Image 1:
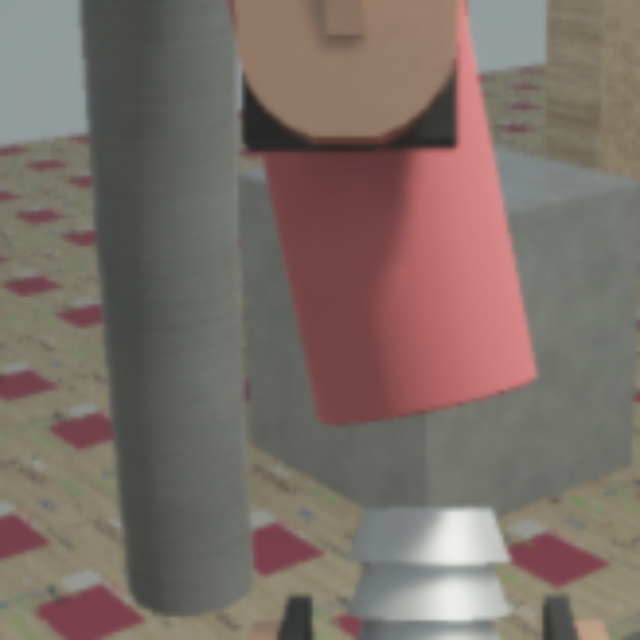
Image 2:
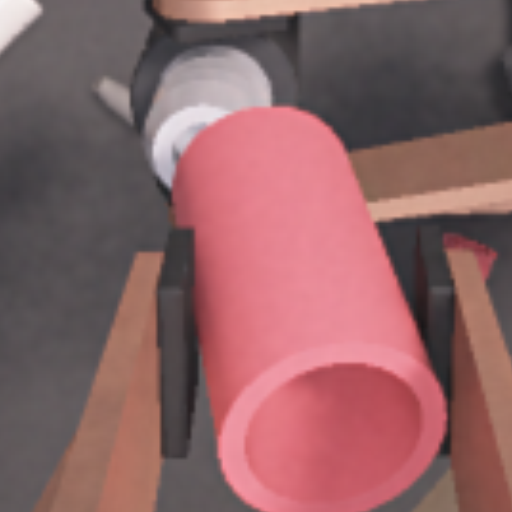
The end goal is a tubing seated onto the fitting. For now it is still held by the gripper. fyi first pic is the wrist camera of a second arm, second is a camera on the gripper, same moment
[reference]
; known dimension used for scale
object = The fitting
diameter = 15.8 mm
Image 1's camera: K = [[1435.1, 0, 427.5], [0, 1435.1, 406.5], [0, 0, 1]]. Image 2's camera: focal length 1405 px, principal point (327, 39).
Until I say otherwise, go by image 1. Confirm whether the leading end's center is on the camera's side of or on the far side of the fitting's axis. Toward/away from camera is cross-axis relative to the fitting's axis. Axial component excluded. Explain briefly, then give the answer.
Image 1: leading end at (427, 399), fitting at (427, 510)
Image 2: leading end at (260, 182), fitting at (203, 153)
Let g be the gap along the axis, d the offset away from image 1's camera, and s the offset to the right in image 1
s ≈ -0.1 mm
In image 1 it looks 10.2 mm out along the axis: 1.0 g = 10.2
In image 2 it looks 7.0 mm across the axis (right is positive): -0.97 d - 0.24 s = 7.0
Solving: g = 10.2 mm, d = -7.2 mm
=> camera's side
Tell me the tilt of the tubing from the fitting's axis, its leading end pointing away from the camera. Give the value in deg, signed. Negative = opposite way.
10
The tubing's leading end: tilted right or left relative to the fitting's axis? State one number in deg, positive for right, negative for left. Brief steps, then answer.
Leading end at (427, 399)
20 mm back along its center line: (383, 185)
If it were straight, that would be at (427, 185)
The difference has a component of 43.5 px left
At about 10.86 px/mm, that's 43.5 / 10.86 = 4.0 mm
Its tail end leans asin(4.0 / 20) = 12° that way, so its leading end points right
=> 12
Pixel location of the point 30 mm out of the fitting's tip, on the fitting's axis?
(427, 204)
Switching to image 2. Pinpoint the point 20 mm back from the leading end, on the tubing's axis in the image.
(291, 288)
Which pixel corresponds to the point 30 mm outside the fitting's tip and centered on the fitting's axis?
(183, 257)
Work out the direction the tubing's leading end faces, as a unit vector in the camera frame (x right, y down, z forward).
[-0.20, -0.45, 0.87]
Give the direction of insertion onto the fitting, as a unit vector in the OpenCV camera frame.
[-0.02, -0.27, 0.96]
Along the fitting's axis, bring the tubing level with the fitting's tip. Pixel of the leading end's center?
(263, 151)
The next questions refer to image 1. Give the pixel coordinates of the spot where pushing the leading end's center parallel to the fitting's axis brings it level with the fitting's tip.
(427, 510)
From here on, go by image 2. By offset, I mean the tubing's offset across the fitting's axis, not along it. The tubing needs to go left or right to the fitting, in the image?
Left
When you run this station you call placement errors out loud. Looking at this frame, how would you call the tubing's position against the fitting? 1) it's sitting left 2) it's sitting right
2
